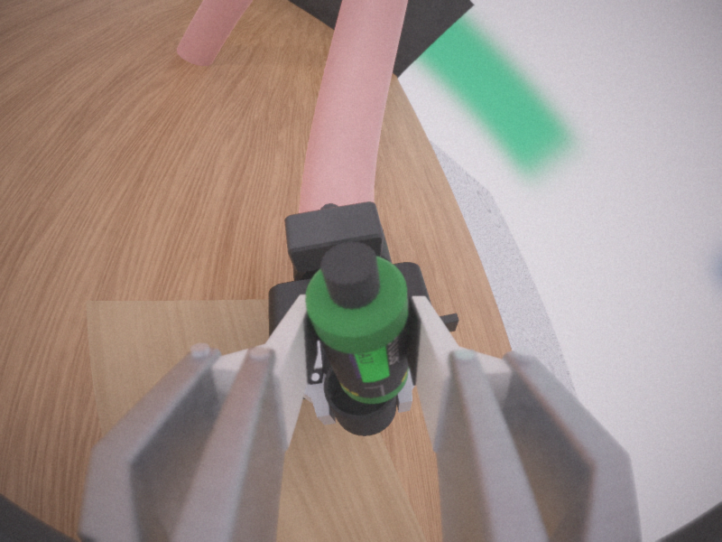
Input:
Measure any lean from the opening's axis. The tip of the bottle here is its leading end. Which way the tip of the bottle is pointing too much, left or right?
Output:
It points too much to the right.
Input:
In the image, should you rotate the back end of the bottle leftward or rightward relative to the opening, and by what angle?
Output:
Rightward, 2.0°
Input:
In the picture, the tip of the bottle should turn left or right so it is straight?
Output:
left
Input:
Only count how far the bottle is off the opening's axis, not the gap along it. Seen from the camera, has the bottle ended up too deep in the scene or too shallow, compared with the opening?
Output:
Too shallow
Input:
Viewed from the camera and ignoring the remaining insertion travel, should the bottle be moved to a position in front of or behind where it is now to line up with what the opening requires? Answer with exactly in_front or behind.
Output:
behind
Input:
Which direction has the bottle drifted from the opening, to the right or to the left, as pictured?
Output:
It has drifted to the right.
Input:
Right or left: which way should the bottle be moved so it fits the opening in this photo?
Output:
left
